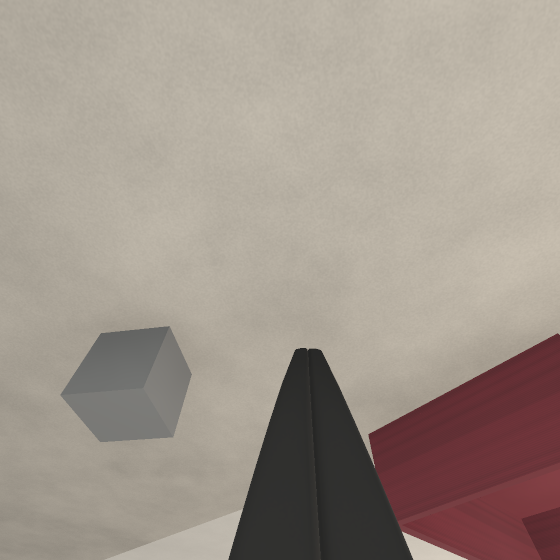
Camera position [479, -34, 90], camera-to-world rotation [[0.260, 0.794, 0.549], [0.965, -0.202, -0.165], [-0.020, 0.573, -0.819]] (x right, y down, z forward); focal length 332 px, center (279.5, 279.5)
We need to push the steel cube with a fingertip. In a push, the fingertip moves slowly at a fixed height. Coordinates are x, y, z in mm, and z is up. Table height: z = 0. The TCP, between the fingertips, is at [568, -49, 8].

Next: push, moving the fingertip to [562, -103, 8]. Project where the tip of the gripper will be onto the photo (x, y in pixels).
[164, 368]

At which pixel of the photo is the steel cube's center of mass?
[135, 383]

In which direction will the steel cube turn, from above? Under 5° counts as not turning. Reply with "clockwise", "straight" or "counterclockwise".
straight

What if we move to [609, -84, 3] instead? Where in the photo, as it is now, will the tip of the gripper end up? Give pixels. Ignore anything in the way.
[250, 420]

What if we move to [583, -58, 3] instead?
[293, 374]

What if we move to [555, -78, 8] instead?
[219, 343]

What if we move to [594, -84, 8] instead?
[239, 411]

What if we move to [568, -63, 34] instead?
[265, 428]

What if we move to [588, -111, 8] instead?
[173, 412]
